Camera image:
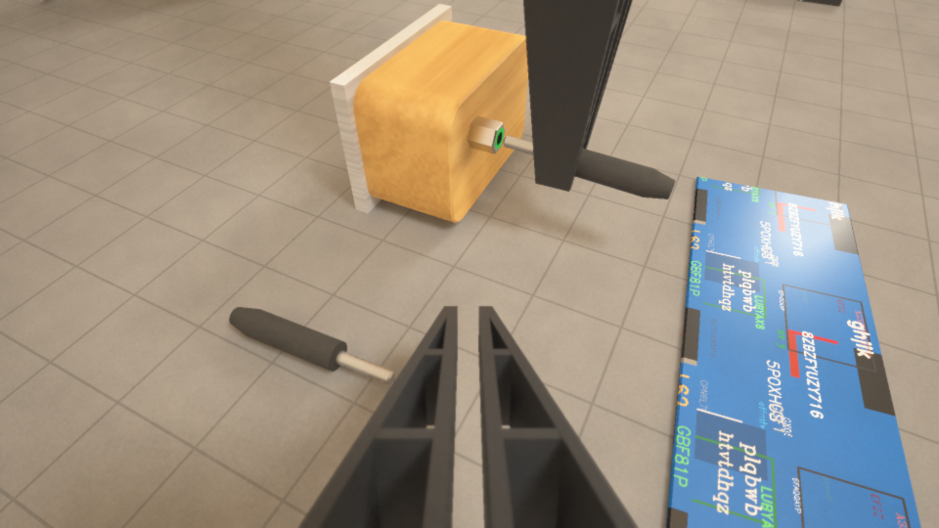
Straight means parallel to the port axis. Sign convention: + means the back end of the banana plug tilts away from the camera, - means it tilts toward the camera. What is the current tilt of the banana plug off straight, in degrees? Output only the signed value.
-2
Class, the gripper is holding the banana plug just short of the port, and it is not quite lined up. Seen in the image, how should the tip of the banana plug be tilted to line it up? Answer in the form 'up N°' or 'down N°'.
down 2°
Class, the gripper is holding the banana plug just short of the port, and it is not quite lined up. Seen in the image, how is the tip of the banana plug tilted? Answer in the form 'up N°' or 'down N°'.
up 2°
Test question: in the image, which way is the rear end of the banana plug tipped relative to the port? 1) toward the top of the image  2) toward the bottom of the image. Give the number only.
2
